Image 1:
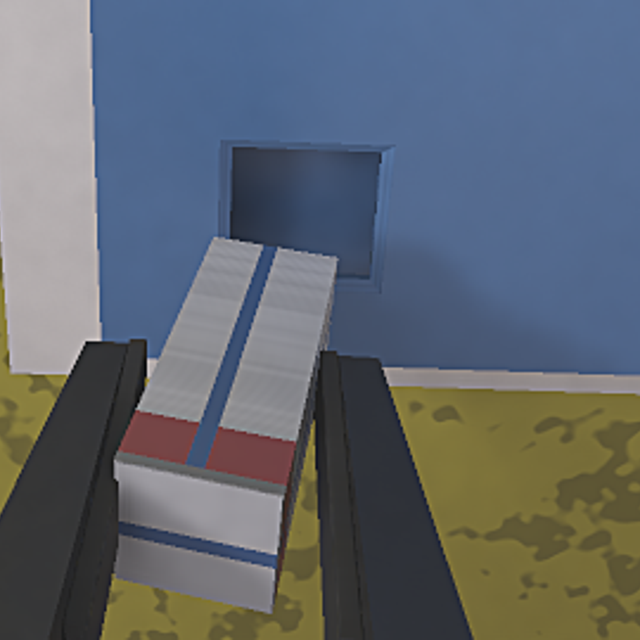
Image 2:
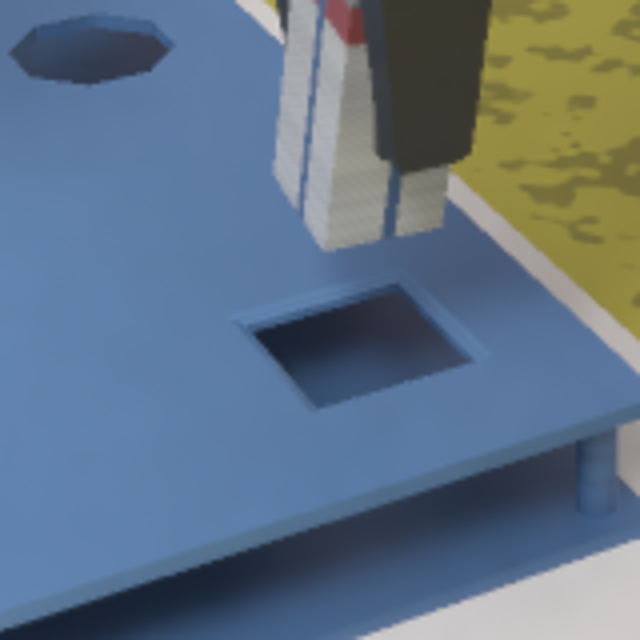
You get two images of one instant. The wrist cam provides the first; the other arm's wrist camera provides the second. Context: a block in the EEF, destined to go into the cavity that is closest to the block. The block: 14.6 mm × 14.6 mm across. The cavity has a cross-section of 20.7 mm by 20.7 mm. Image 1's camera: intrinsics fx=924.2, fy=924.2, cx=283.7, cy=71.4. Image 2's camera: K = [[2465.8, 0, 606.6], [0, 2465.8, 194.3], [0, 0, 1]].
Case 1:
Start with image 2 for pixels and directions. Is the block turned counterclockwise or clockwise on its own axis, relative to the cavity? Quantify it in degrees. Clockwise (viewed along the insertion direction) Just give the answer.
clockwise, 1.8°
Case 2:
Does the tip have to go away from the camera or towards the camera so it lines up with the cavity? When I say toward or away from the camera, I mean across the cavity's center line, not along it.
away
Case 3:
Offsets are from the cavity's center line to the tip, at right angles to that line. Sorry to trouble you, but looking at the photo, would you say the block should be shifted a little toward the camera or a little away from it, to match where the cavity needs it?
away
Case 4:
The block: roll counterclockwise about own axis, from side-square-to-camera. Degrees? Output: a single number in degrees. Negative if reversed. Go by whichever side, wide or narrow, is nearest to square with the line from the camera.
28.1
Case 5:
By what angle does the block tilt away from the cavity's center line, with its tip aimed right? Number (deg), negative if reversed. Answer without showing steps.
-7.1
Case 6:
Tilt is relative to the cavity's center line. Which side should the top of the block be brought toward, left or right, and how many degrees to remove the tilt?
Left, 7.1°
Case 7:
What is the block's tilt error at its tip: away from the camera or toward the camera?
The tip is off by 8.6° away from the camera.
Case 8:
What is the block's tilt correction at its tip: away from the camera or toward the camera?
The tip needs 8.6° toward the camera.
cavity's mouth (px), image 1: (303,219)
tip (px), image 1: (271,297)
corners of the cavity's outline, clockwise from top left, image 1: (231,150), (383,156), (370,284), (228,279)
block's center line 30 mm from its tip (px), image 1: (205,505)
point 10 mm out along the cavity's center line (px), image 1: (305,258)
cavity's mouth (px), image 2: (359,335)
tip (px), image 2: (357,201)
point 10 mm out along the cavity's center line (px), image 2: (356,263)
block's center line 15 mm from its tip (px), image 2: (370,95)
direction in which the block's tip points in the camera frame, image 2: [-0.16, 0.79, 0.60]
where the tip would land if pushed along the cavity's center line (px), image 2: (362,356)
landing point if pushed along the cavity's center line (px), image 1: (272,207)
